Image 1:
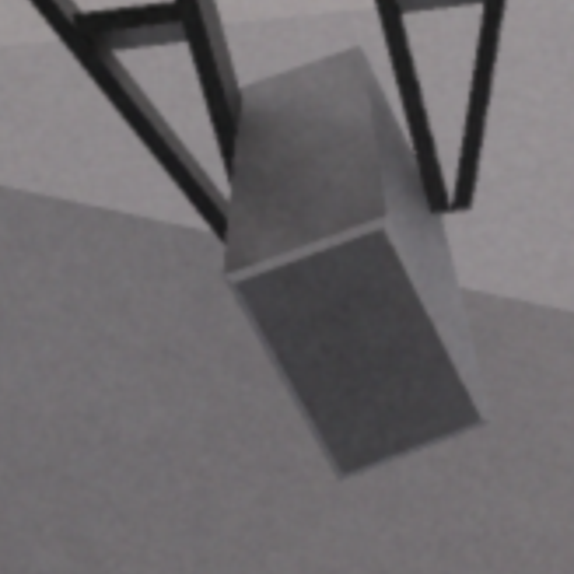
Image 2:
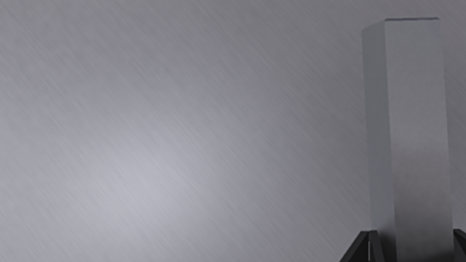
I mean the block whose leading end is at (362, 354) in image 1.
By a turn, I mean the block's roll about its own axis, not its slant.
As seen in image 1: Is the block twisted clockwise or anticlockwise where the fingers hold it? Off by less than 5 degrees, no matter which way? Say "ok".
anticlockwise
